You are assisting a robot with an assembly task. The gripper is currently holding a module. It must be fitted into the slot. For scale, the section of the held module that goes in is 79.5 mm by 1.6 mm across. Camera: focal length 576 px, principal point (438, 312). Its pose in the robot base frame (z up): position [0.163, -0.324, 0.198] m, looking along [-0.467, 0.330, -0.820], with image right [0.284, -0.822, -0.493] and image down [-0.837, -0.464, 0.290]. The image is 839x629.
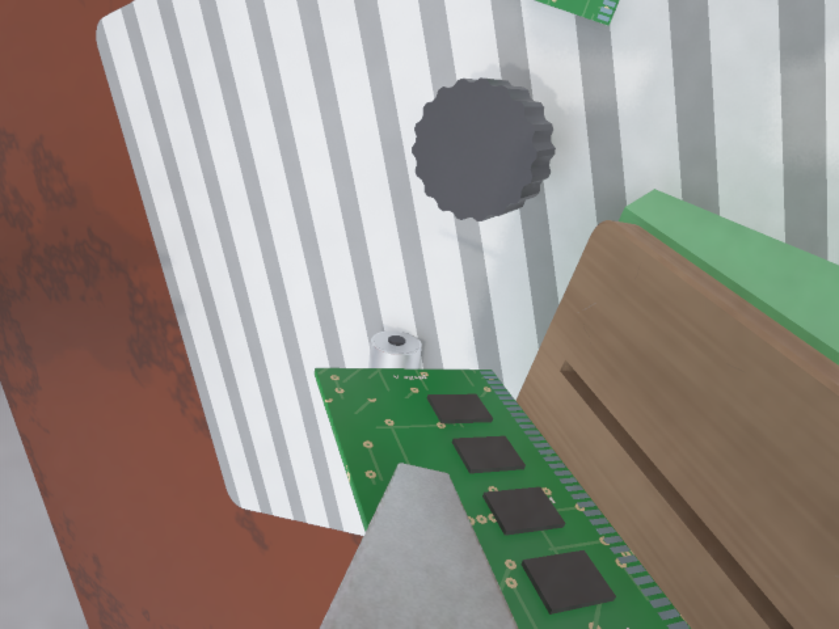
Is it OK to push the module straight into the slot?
Not yet. Roll the module 4° clockwise, as seen from its tail end. Shift the module 2 mm further from the camera. Then slide it straight in.
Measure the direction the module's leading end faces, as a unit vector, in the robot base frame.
[0.01, -0.62, -0.78]
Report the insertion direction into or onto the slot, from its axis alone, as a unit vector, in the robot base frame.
[0.00, -0.61, -0.79]
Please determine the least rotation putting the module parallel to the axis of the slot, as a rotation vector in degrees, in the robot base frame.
[1, 1, 0]
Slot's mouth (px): (663, 486)
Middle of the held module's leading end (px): (582, 491)
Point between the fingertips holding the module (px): (414, 495)
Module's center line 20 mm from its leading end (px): (490, 501)
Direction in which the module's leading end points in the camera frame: [0.90, 0.05, 0.43]
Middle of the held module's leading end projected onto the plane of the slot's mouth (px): (670, 482)
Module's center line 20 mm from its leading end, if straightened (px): (491, 501)
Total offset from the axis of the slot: 2 mm
